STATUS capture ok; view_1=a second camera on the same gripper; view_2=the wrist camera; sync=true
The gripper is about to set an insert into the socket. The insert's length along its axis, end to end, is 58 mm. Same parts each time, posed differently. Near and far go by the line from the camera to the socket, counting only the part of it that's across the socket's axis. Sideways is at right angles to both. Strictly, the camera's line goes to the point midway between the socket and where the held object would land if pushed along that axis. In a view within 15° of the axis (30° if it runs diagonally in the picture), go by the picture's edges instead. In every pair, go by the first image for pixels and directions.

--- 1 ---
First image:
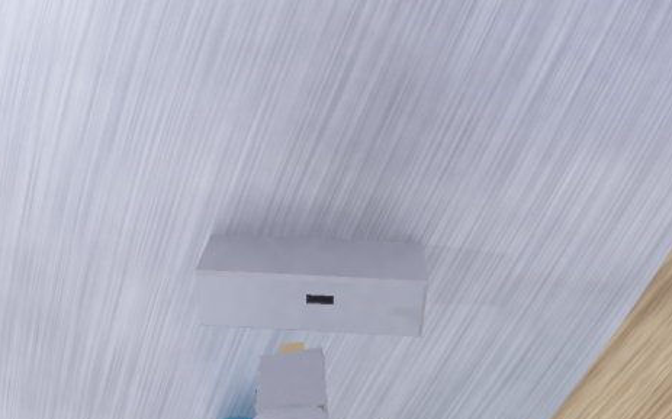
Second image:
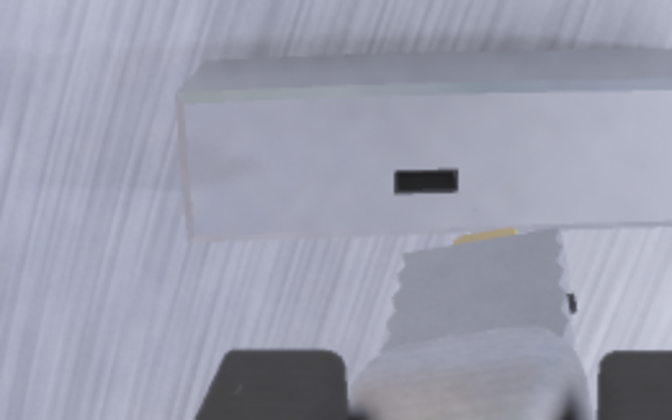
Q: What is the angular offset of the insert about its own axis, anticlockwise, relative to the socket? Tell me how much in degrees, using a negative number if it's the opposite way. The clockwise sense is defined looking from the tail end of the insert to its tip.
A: 10

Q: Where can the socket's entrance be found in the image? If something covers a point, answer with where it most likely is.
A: (320, 299)

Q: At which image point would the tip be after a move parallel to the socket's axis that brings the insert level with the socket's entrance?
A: (299, 298)

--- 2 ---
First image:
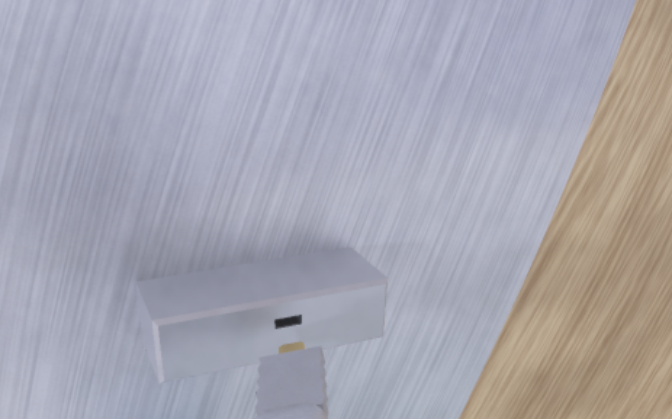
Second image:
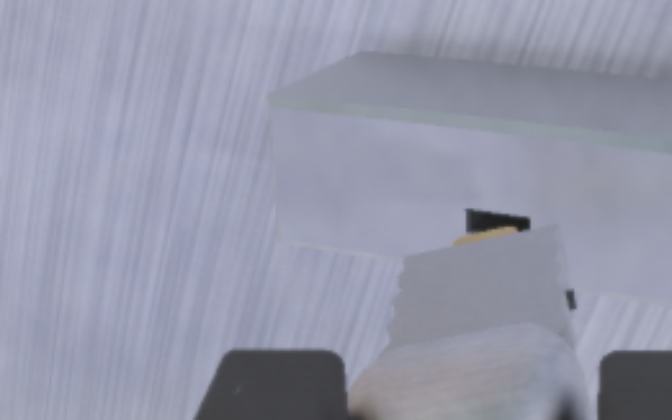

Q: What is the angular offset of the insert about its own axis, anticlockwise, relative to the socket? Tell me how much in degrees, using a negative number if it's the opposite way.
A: 13

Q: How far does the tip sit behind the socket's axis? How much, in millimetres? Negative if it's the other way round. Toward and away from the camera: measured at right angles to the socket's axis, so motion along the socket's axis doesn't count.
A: 0.6

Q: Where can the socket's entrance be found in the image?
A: (288, 321)

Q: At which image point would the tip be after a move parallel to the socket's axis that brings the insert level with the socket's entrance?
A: (280, 330)

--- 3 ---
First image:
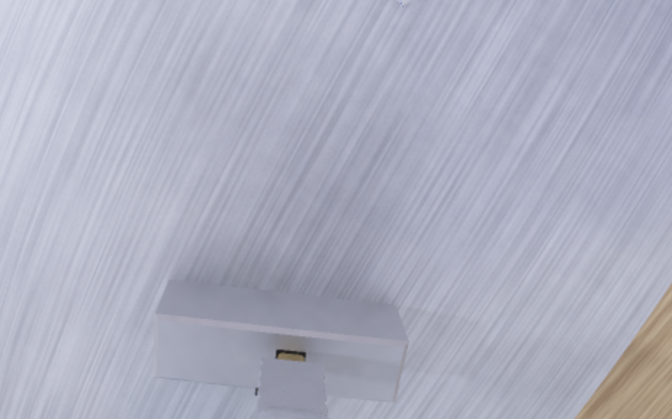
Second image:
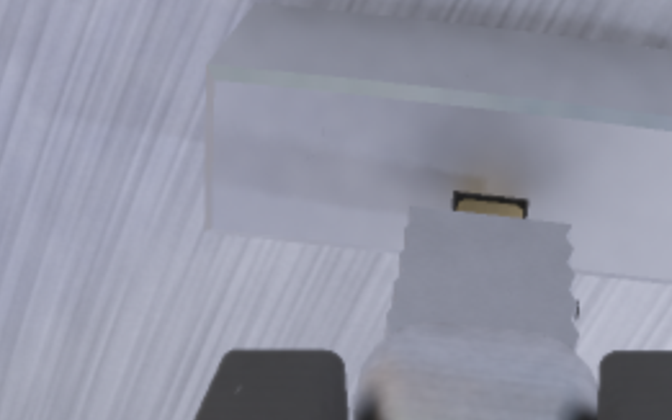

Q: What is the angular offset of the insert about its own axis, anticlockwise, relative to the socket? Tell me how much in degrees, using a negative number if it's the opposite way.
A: 0

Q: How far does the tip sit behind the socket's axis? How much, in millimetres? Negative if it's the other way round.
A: 0.1

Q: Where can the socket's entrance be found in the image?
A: (290, 355)

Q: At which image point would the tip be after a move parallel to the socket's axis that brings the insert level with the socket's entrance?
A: (290, 355)

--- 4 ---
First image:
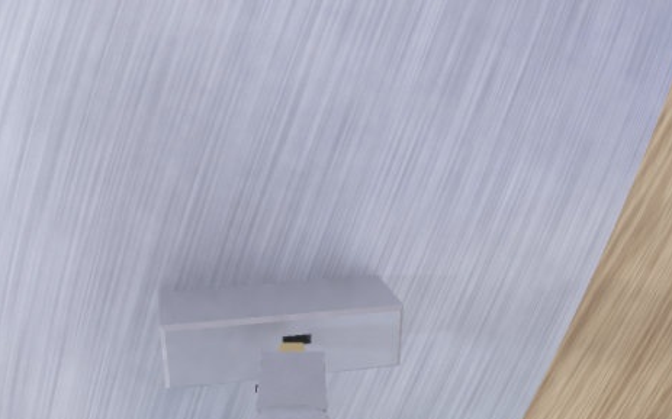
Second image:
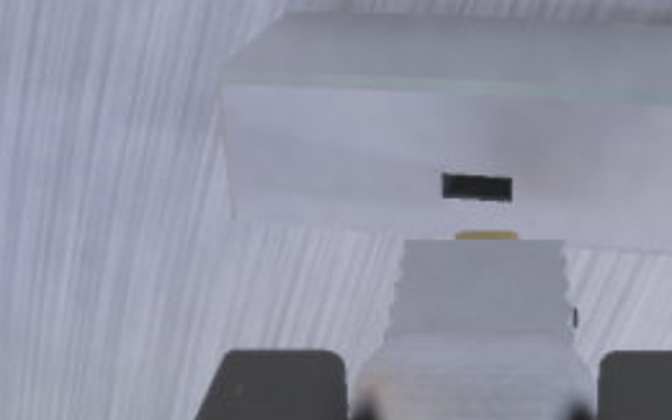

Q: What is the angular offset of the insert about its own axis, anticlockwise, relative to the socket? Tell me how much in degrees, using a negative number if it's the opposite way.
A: 0

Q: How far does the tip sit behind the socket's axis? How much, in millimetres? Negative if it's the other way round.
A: -3.4

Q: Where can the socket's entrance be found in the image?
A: (296, 340)

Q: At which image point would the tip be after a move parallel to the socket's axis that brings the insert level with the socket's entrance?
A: (287, 333)

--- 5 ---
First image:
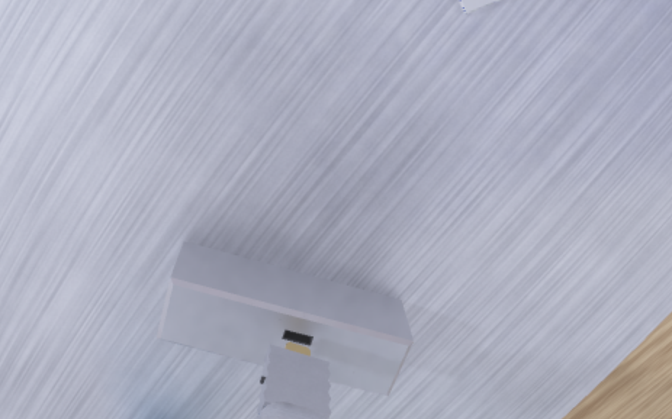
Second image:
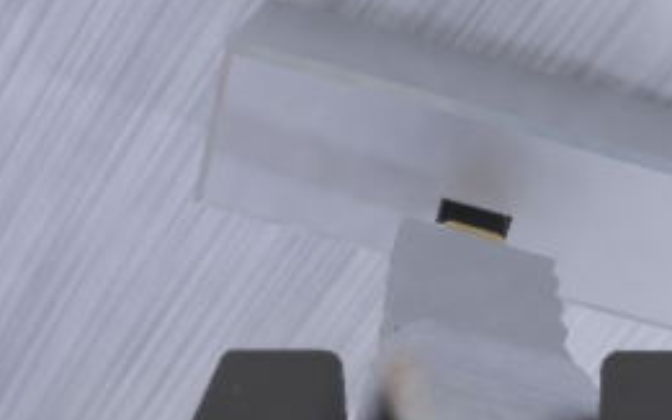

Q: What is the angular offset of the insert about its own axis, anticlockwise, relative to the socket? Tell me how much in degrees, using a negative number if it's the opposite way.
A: -2

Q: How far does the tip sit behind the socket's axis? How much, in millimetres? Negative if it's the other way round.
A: 0.1

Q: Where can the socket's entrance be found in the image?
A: (297, 337)

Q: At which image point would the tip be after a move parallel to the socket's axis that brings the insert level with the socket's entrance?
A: (297, 338)
